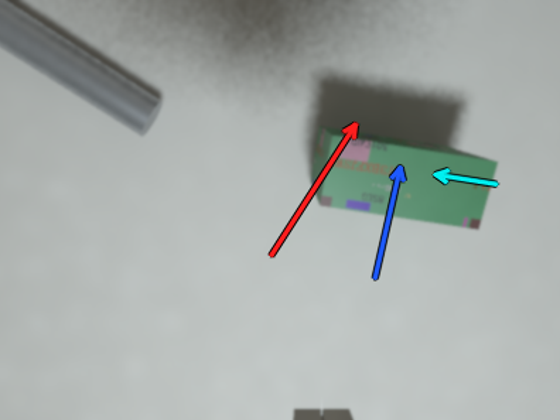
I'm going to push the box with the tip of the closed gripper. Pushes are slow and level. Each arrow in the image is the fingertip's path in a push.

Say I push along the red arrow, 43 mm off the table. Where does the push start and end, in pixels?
From [271, 254] to [355, 124]

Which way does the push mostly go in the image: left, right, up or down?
up

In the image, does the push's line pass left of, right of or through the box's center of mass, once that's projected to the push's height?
Left of it

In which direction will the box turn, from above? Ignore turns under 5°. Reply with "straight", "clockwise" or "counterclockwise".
clockwise
